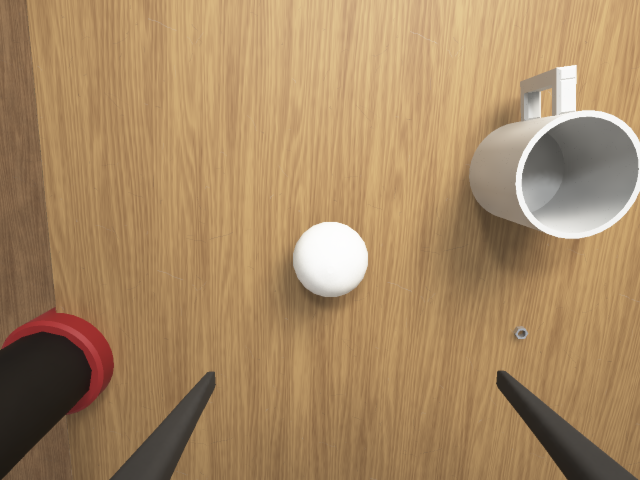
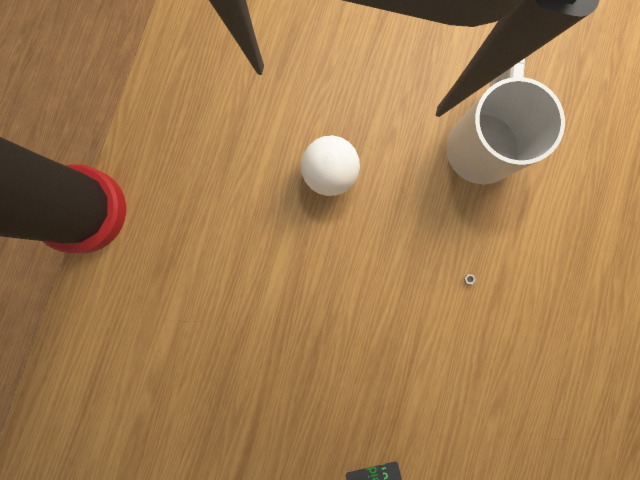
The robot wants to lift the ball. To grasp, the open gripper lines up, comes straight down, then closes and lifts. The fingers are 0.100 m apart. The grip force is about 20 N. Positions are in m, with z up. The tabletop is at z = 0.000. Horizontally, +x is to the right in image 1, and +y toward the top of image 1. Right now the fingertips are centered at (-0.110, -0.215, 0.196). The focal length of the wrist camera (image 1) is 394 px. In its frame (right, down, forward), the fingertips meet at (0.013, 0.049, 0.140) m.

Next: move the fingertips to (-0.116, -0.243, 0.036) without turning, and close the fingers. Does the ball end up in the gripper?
No.

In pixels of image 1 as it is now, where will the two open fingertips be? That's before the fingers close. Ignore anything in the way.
(266, 296) and (396, 295)

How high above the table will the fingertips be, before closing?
0.036 m

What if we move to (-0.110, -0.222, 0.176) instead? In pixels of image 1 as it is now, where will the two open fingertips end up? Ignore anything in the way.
(230, 367) and (474, 367)

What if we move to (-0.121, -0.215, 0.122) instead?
(231, 302) and (416, 301)

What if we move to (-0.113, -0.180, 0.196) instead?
(200, 287) and (497, 285)

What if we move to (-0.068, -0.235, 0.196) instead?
(331, 430) and (606, 430)

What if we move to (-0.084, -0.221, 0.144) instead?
(297, 332) and (503, 331)

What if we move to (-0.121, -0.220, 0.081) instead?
(247, 288) and (401, 287)

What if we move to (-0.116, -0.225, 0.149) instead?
(231, 344) and (440, 343)
